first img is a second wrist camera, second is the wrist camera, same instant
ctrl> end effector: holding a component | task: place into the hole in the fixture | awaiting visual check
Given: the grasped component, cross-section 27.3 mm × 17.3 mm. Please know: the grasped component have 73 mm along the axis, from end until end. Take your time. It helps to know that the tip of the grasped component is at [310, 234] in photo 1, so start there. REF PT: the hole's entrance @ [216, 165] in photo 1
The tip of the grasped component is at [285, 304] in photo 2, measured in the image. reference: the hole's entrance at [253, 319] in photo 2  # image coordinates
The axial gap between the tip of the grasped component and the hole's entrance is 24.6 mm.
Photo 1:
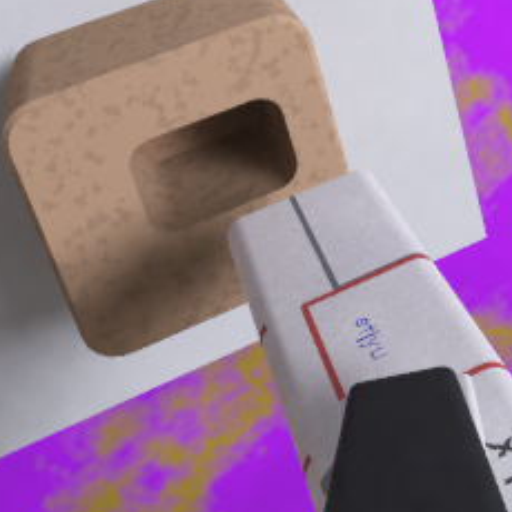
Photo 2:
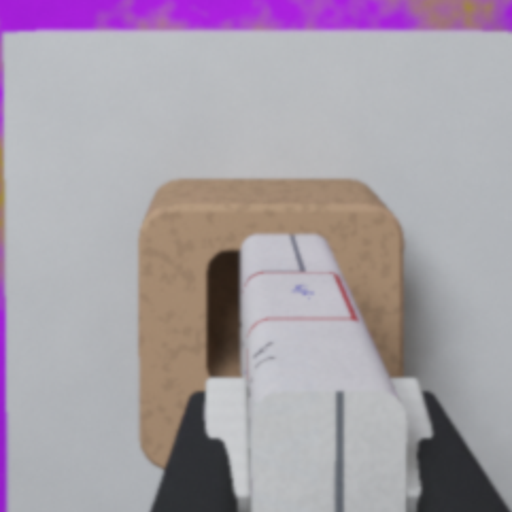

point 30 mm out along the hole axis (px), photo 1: [247, 253]
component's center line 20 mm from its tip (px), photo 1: [346, 307]
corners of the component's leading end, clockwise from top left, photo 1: [222, 225], [370, 163], [391, 243], [249, 306]
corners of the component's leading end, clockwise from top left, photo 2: [240, 234], [330, 234], [329, 373], [240, 373]
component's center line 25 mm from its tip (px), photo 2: [295, 351]
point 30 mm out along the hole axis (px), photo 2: [258, 372]
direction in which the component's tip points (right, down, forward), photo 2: [0.00, -0.04, 1.00]
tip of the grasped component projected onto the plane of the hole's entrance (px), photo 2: [277, 269]
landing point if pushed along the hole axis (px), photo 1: [276, 166]
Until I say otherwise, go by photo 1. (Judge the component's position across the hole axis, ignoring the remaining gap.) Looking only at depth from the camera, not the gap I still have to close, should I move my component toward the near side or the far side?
Toward the near side.
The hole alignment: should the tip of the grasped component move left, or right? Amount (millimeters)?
10.8 mm left
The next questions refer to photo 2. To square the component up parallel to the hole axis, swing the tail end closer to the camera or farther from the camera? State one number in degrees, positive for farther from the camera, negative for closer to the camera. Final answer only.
0
